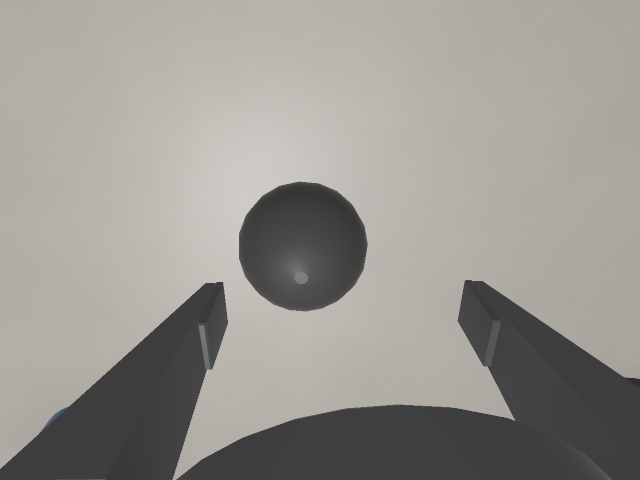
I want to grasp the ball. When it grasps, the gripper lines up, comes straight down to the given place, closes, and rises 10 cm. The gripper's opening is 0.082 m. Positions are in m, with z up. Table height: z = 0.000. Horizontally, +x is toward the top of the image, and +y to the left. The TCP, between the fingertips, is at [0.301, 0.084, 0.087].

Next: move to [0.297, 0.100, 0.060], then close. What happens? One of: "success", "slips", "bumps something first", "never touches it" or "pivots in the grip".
slips

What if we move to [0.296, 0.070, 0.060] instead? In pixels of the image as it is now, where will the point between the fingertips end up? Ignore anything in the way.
[371, 275]
